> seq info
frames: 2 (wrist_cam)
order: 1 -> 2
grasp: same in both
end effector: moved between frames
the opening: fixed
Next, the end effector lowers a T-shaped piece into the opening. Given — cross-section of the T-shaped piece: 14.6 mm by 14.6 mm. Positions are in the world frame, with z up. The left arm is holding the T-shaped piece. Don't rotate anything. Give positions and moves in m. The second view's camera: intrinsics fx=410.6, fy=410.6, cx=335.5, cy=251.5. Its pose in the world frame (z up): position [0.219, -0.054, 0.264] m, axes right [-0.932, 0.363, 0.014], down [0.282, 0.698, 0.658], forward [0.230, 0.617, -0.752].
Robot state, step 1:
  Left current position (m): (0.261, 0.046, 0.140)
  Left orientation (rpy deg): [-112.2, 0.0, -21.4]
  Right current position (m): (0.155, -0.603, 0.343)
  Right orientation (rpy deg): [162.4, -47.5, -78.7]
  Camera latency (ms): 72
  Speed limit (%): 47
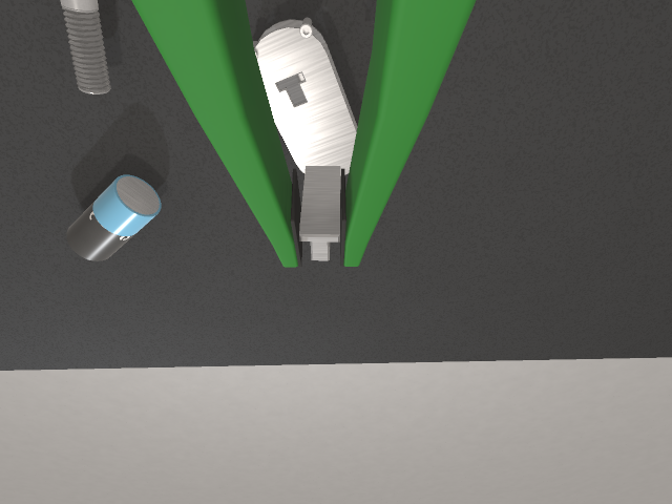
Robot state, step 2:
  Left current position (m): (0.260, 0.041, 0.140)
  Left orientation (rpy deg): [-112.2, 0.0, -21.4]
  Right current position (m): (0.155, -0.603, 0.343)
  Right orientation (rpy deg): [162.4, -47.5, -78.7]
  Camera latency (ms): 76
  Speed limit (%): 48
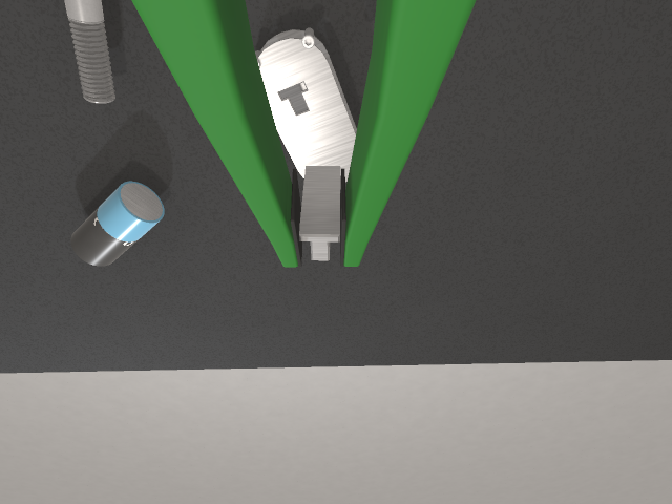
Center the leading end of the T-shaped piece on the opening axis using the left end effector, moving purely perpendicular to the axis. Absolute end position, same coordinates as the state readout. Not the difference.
(0.273, 0.031, 0.140)
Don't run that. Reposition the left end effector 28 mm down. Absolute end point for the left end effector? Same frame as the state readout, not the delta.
(0.260, 0.041, 0.112)
